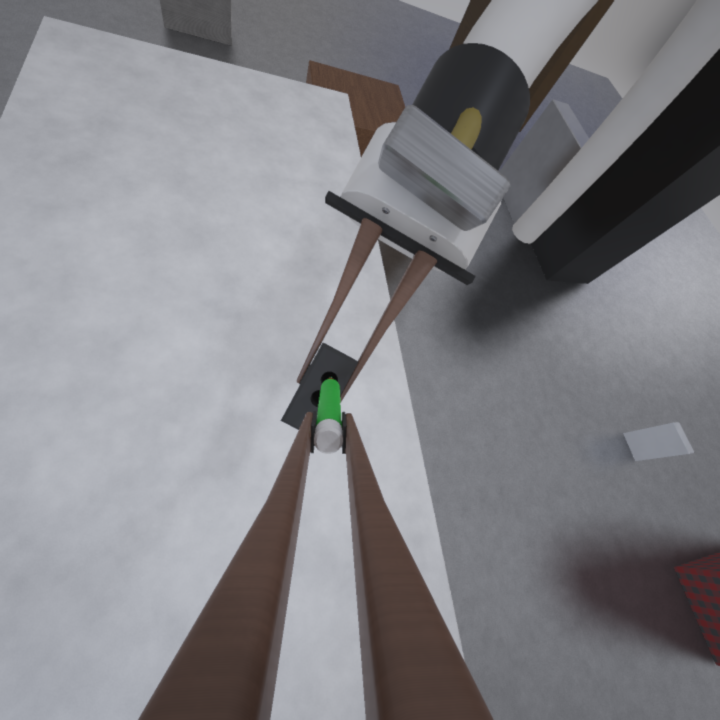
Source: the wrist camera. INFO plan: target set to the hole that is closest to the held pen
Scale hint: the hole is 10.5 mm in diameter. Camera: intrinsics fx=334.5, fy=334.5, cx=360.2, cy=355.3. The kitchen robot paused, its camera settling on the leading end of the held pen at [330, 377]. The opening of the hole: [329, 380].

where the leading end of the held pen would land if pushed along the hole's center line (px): [330, 377]
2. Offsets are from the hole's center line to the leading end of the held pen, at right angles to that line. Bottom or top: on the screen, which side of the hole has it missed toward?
top
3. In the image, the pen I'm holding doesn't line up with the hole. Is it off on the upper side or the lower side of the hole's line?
upper
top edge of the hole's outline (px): [329, 371]
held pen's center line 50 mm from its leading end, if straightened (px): [329, 388]
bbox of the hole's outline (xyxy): [320, 371, 338, 388]
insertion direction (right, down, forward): [-0.08, -0.03, 1.00]
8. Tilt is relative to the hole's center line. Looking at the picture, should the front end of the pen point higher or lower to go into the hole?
lower
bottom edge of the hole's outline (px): [329, 388]
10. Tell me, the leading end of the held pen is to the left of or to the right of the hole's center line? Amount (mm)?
right, 0.8 mm
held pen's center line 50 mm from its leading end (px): [329, 403]
